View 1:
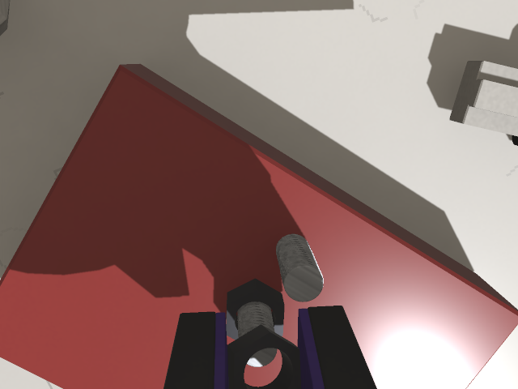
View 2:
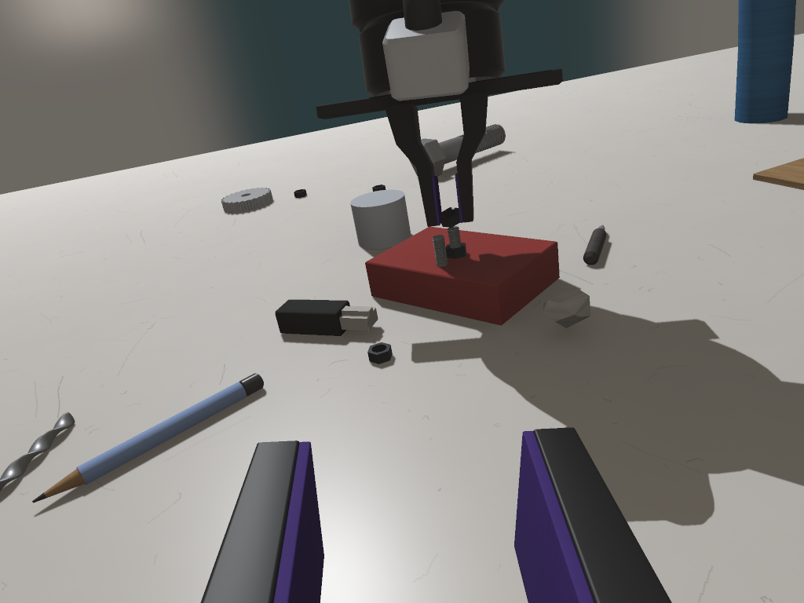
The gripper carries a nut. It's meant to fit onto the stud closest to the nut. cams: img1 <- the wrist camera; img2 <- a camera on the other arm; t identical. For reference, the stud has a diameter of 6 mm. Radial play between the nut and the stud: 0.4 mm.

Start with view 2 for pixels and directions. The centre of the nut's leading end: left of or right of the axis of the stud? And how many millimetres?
0.0 mm
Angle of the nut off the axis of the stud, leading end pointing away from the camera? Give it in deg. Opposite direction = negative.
14
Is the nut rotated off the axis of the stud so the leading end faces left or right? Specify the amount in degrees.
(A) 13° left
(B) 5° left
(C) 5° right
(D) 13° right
D
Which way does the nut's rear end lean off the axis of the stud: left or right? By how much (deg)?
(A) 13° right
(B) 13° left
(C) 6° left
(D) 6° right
B
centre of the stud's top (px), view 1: (257, 350)
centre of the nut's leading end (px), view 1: (259, 362)
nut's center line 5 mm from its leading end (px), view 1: (268, 373)
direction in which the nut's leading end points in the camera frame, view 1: [-0.23, 0.01, 0.97]
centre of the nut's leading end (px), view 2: (452, 221)
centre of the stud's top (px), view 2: (453, 228)
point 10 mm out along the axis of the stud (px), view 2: (450, 209)
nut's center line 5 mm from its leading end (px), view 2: (448, 213)
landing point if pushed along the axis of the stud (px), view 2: (453, 228)
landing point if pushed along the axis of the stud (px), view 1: (258, 350)
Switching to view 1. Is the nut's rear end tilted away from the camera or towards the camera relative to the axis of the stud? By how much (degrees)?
towards, 14°
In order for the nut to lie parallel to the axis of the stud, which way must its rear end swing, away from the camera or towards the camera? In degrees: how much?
away, 14°
